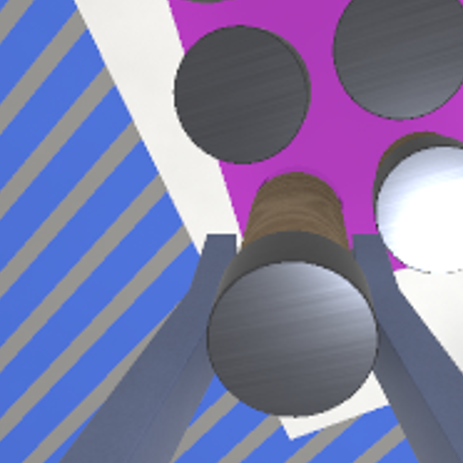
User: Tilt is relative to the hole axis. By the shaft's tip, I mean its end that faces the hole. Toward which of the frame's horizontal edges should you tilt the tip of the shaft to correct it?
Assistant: Toward the bottom edge

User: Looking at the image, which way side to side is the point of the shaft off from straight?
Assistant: Left
